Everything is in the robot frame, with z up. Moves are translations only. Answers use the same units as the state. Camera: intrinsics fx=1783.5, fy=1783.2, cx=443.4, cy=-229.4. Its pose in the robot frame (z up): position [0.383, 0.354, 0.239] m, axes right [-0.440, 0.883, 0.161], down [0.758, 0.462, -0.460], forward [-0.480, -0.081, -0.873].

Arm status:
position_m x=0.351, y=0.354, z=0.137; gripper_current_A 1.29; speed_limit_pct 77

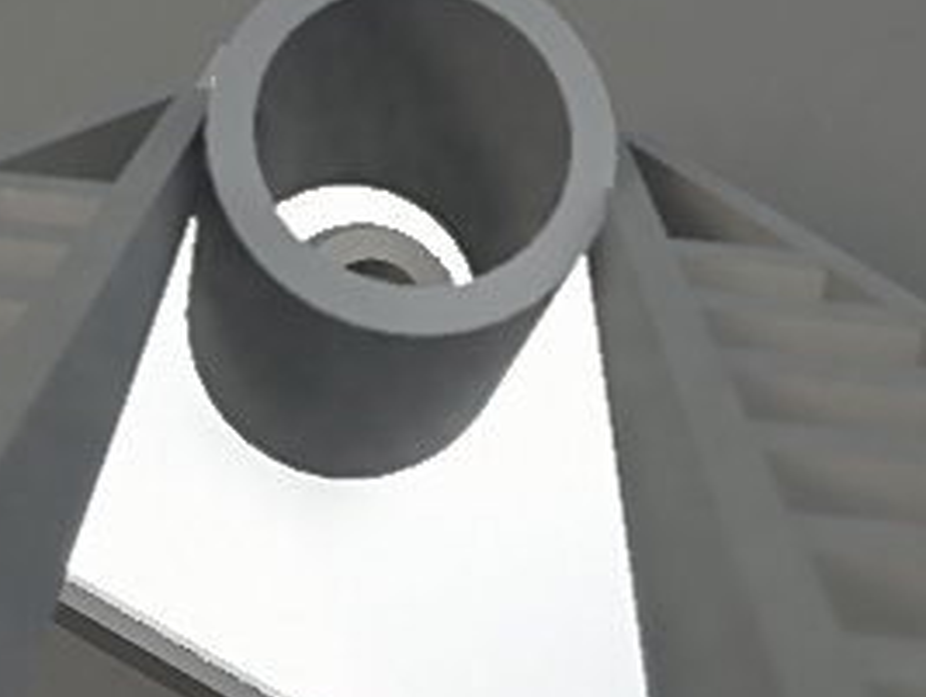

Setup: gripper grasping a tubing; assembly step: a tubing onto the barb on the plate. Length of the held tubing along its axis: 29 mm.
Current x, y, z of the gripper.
x=0.351, y=0.354, z=0.137

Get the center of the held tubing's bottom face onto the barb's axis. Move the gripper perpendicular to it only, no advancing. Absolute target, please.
x=0.347, y=0.356, z=0.137

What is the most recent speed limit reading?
77%
